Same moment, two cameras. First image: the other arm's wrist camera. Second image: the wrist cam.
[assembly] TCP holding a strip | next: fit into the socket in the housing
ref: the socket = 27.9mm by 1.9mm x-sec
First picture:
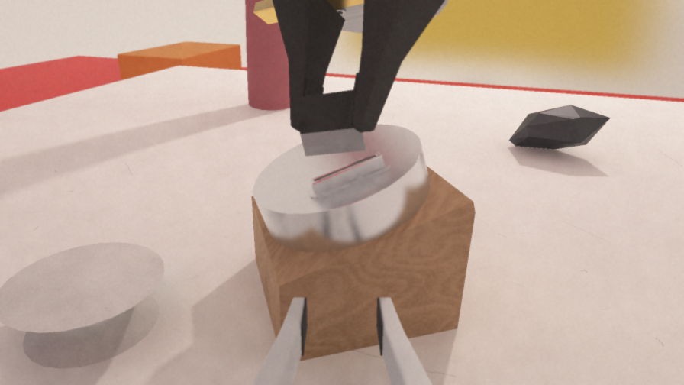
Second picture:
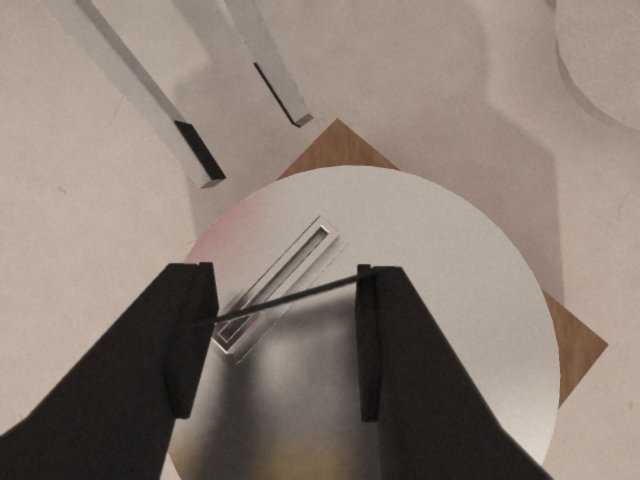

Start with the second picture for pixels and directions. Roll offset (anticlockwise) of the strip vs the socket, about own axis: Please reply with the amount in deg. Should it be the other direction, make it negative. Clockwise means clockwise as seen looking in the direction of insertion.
-31

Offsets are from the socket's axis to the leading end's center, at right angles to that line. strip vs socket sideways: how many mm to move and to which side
5.5 mm, left

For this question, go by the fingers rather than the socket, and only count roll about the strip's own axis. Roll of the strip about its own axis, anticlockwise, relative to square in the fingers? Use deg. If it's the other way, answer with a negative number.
17

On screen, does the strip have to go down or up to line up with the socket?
Up

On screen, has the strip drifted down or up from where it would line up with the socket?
Down

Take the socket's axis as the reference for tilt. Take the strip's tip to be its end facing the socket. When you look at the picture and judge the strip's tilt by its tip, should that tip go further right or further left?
The tip should go further left.

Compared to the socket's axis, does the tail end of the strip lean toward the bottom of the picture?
Yes

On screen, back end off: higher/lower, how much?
Lower, 6°
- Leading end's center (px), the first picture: (335, 153)
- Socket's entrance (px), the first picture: (345, 167)
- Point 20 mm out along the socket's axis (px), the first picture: (331, 123)
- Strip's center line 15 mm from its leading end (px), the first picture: (327, 119)
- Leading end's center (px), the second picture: (302, 297)
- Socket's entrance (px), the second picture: (274, 282)
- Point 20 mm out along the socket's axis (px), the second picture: (261, 264)
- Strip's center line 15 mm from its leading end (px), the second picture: (293, 297)
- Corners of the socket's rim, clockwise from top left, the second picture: (320, 226), (328, 232), (226, 341), (219, 333)
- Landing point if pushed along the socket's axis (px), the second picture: (303, 300)
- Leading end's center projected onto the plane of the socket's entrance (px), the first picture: (338, 163)

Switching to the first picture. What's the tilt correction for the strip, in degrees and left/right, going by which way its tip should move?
5° right

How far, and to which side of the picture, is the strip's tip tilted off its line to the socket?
5° to the left
